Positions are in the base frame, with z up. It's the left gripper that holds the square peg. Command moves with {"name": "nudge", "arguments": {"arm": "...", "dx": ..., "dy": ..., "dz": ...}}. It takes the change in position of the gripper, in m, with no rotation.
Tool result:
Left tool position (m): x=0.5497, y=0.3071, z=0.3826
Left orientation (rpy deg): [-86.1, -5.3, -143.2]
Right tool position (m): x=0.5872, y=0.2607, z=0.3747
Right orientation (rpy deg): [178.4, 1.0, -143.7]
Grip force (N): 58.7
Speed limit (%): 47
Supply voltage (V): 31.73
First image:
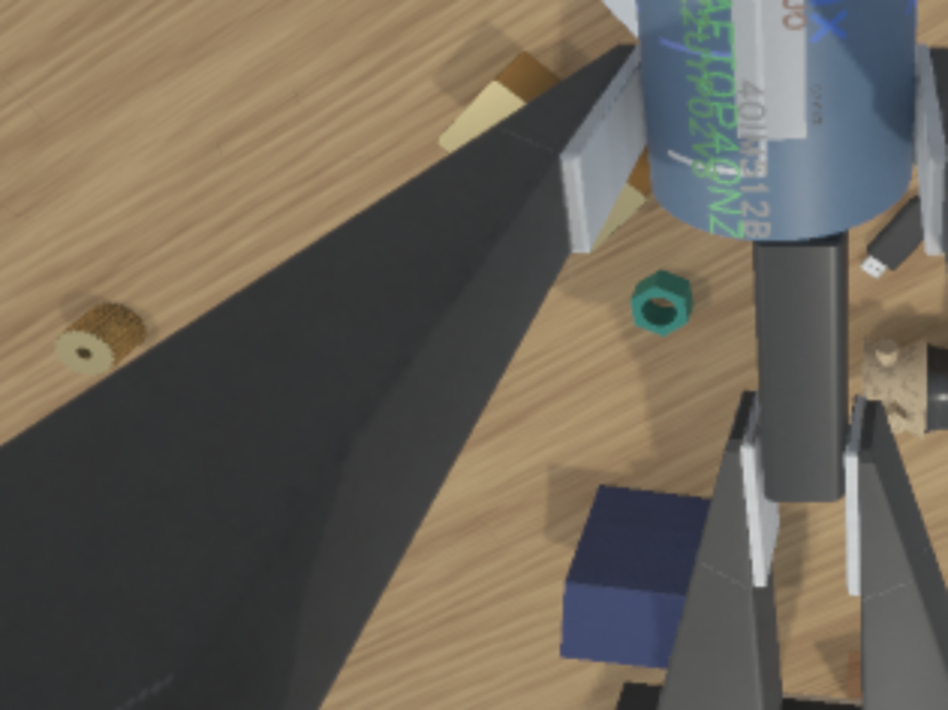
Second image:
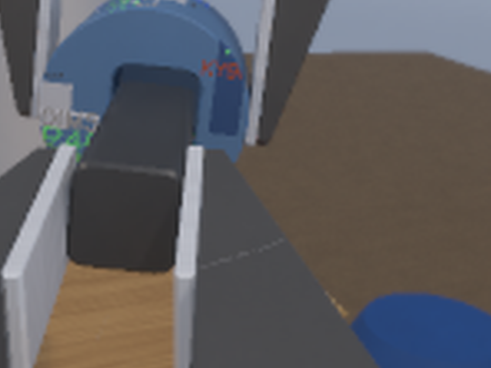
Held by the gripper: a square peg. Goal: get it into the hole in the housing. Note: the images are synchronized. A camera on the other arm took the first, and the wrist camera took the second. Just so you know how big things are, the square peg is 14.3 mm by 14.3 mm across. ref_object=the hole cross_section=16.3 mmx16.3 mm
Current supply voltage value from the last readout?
31.73 V
